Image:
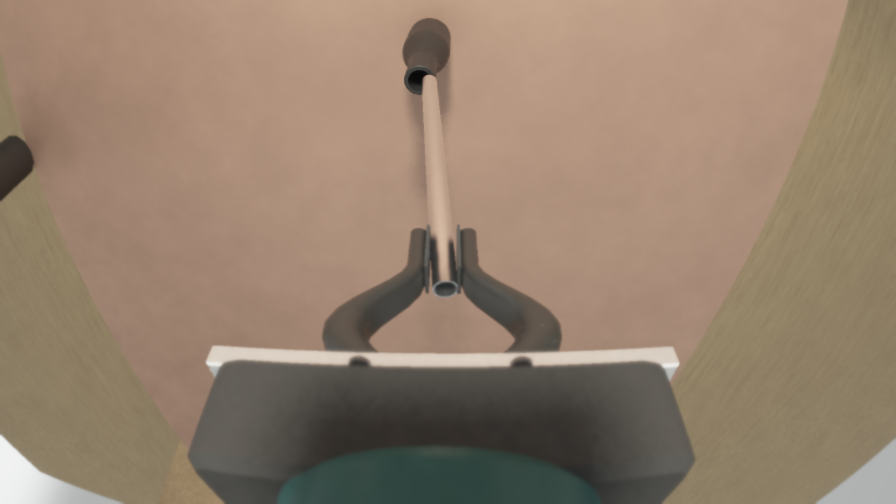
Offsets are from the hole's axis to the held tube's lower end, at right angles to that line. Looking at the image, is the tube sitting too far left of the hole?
No
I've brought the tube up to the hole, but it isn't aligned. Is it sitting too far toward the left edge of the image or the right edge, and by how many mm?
The right edge, 5.1 mm
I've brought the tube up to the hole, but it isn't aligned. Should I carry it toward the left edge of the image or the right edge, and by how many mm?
The left edge, 5.1 mm
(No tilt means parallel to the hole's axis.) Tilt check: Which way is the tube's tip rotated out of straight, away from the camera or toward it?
The tip is rotated 6° toward the camera.
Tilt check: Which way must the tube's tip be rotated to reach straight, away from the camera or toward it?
The tip must be rotated 6° away from the camera.
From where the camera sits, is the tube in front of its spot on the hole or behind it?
in front
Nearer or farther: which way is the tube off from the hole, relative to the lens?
Nearer
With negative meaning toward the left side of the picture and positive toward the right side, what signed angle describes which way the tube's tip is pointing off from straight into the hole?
-6°
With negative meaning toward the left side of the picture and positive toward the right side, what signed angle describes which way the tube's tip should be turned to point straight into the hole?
+6°
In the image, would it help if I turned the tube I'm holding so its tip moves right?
Yes
